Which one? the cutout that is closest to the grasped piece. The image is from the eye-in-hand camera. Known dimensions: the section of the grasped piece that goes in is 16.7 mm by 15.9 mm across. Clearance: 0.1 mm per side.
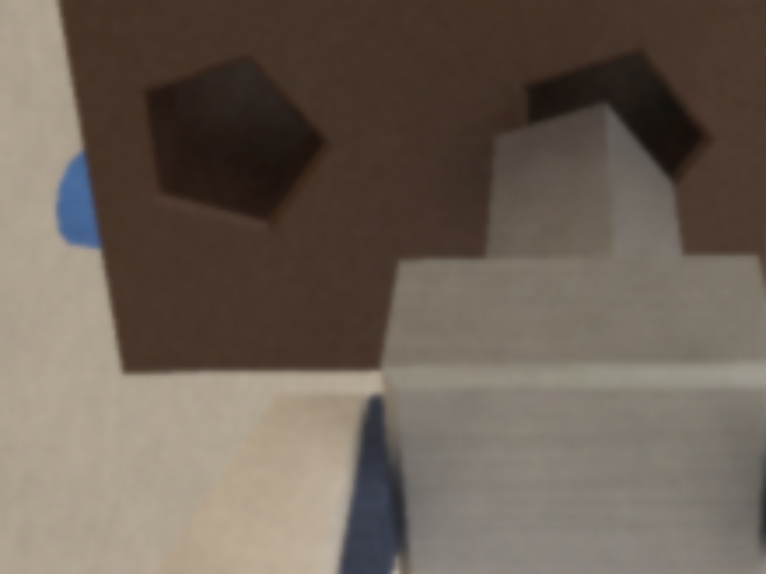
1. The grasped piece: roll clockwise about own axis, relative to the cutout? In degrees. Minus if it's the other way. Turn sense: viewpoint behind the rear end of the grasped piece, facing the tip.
0
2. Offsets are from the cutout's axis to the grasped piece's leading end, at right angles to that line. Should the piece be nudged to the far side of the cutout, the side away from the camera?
No
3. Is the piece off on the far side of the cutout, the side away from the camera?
Yes
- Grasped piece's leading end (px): (575, 185)
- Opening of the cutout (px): (607, 141)
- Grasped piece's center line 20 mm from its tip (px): (578, 308)
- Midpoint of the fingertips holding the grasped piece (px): (581, 430)
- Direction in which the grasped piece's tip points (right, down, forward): [0.02, -0.43, 0.90]
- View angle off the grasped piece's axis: 29°
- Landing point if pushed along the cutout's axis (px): (575, 173)
